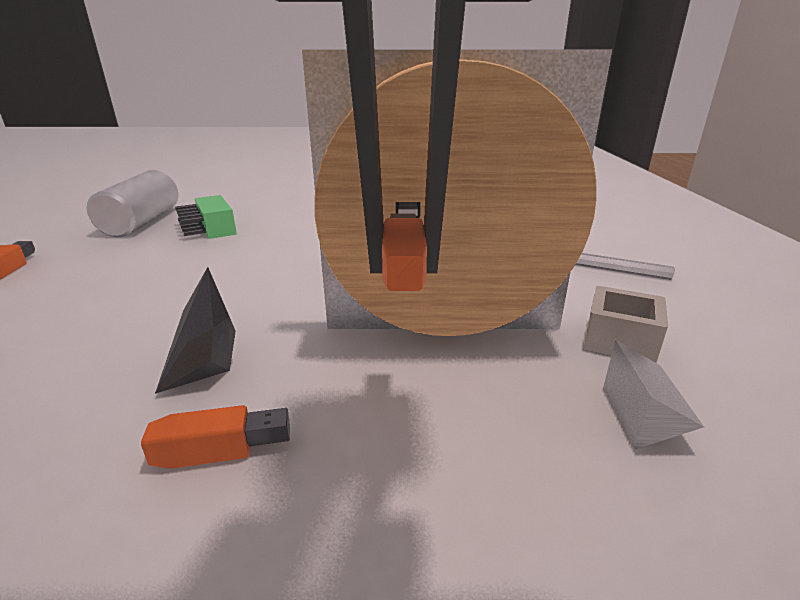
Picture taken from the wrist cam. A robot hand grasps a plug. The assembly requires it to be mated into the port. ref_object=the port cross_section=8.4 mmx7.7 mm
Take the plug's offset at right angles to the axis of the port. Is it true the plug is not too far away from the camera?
No
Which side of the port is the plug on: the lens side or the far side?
the far side
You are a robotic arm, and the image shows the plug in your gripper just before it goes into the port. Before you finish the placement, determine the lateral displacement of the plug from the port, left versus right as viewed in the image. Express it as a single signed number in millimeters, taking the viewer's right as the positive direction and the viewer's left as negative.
-1.7 mm
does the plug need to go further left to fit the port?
no
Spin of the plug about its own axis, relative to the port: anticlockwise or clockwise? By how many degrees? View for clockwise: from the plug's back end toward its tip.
0°
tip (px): (402, 224)
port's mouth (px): (408, 213)
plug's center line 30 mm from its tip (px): (404, 259)
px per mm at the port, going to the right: 2.9
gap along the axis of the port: 1.01 cm
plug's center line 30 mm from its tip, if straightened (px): (402, 261)
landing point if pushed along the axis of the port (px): (403, 215)
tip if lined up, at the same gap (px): (408, 222)
